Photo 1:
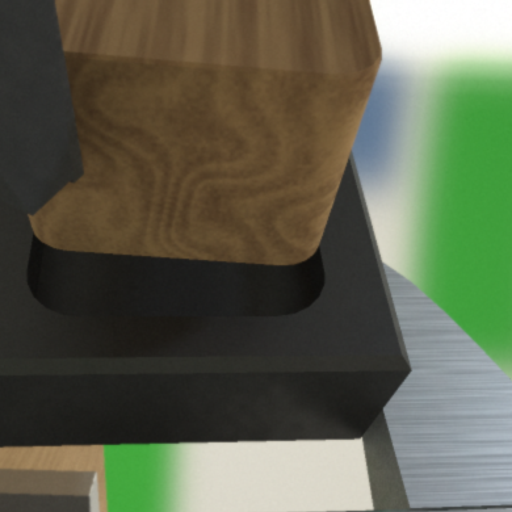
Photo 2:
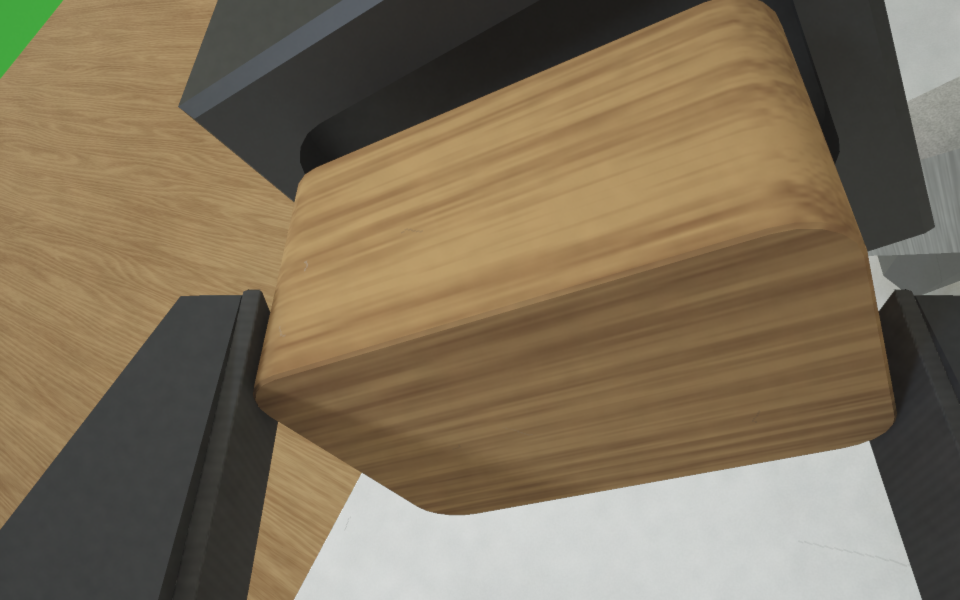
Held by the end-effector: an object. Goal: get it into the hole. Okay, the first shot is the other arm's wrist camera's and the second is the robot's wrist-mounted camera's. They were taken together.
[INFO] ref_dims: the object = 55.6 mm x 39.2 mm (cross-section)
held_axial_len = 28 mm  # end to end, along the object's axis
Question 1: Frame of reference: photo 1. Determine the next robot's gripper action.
Twist the object 5° counterclockwise, as seen from its back end. Then guide it straight in.
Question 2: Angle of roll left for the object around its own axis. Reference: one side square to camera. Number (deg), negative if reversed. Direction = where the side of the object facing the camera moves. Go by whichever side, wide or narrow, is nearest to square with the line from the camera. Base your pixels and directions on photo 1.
2
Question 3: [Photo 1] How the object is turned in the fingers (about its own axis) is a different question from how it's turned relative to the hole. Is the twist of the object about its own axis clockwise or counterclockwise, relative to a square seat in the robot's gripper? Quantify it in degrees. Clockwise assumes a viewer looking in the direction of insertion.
Counterclockwise, 28°
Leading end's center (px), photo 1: [186, 124]
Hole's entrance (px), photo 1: [177, 168]
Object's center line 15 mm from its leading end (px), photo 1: [190, 32]
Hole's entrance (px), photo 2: [567, 164]
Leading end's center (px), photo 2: [563, 209]
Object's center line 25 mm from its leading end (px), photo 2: [576, 392]
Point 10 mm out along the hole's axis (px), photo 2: [572, 222]
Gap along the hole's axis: 8.8 mm
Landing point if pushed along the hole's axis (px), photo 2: [559, 158]
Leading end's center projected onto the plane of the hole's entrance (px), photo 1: [185, 167]
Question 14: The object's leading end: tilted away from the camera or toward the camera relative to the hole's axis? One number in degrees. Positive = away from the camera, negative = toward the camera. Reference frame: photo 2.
0
